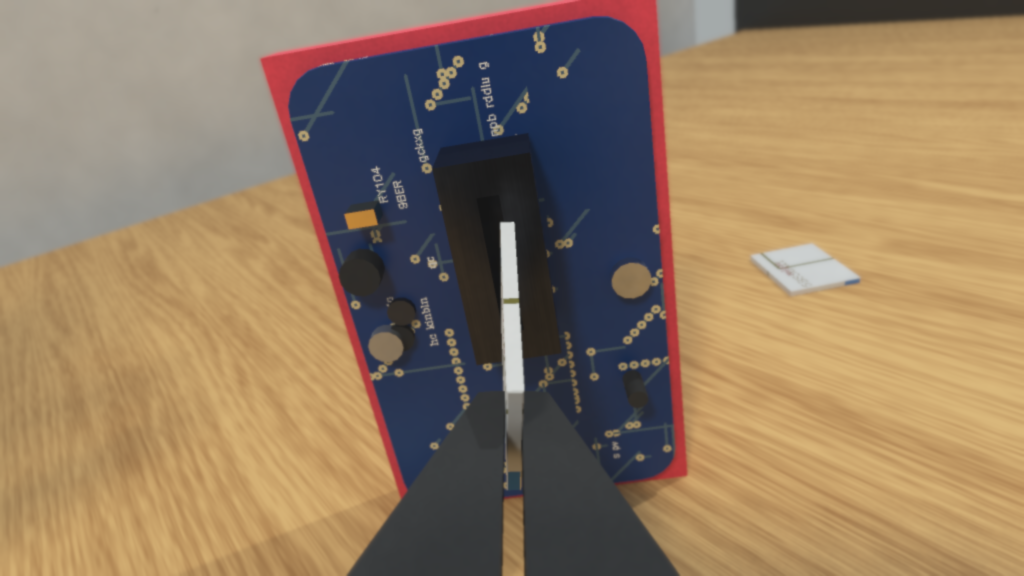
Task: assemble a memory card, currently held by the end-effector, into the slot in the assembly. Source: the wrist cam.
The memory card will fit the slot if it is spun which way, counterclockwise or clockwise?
counterclockwise
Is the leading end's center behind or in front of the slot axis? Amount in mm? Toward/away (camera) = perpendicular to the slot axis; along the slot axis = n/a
0 mm
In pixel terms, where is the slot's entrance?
(501, 267)
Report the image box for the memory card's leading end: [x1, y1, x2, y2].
[500, 221, 514, 325]
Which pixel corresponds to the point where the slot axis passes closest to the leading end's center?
(500, 277)
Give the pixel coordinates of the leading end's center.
(507, 277)
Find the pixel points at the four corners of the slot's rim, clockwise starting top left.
(476, 198), (499, 194), (523, 329), (503, 332)
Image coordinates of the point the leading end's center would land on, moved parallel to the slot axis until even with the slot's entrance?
(507, 267)
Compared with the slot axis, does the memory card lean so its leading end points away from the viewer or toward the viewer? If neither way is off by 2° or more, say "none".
Toward
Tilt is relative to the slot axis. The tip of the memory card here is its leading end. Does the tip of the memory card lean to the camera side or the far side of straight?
It leans to the camera side, by 19°.
